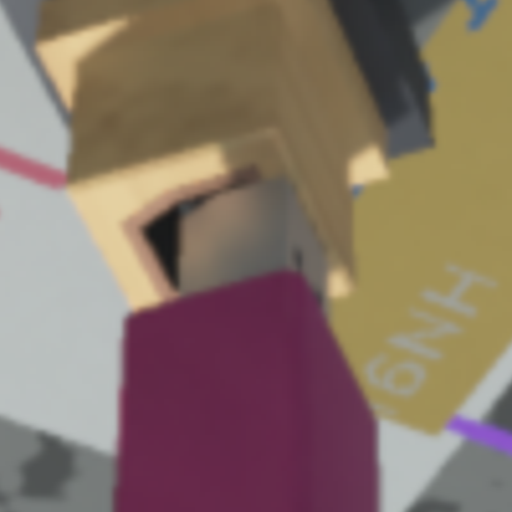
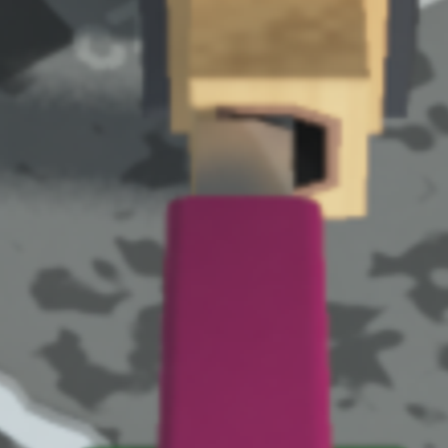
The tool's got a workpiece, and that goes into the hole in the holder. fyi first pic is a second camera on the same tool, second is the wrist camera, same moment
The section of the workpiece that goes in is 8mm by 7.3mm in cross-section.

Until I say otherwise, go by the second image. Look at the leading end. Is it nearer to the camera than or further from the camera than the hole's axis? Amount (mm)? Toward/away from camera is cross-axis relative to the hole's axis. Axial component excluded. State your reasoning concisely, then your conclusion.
The second image: leading end at (244, 155), hole at (278, 153)
The first image: leading end at (252, 233), hole at (212, 244)
Let g be the gap along the axis, d the offset away from the second image's camera, and s the offset to the right in the second image
s ≈ -2.7 mm
In the second image it looks 0.1 mm out along the axis: 0.67 g + 0.74 d + 0.01 s = 0.1
In the first image it looks -0.7 mm out along the axis: 0.67 g - 0.68 d + 0.28 s = -0.7
Solving: g = 0.1 mm, d = 0.0 mm
Answer: 0.0 mm
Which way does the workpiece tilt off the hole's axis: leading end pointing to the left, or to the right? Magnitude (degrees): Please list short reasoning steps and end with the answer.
Leading end at (244, 155)
20 mm back along its center line: (244, 342)
If it were straight, that would be at (244, 342)
The difference has a component of 0.0 px to the right
At about 13.89 px/mm, that's 0.0 / 13.89 = 0.0 mm
Its back end leans asin(0.0 / 20) = 0° that way
Answer: 0°
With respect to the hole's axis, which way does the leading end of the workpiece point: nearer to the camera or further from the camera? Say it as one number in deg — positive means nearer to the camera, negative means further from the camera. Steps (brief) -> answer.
Leading end at (244, 155)
20 mm back along its center line: (244, 342)
If it were straight, that would be at (244, 342)
The difference has a component of 0.0 px further from the camera
At about 9.41 px/mm, that's 0.0 / 9.41 = 0.0 mm
Its back end leans asin(0.0 / 20) = 0° that way
Answer: 0
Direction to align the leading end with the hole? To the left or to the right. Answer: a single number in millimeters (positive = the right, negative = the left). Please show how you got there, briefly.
Leading end at (244, 155), hole at (278, 153)
Gap along the axis ≈ 0.2 mm
Pushed straight in, it lands at (244, 154)
Its miss has a component of 34.3 px to the left
Scale that way ≈ 12.7 px/mm
Offset = 34.3 / 12.7 = 2.7 mm
Answer: 2.7
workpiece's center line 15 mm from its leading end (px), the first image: (252, 405)
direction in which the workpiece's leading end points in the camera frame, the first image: [0.00, -0.62, 0.79]
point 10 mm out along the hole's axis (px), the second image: (280, 242)
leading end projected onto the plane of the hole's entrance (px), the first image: (252, 231)
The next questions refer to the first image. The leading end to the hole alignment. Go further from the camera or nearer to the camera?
further
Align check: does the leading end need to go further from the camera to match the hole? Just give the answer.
yes
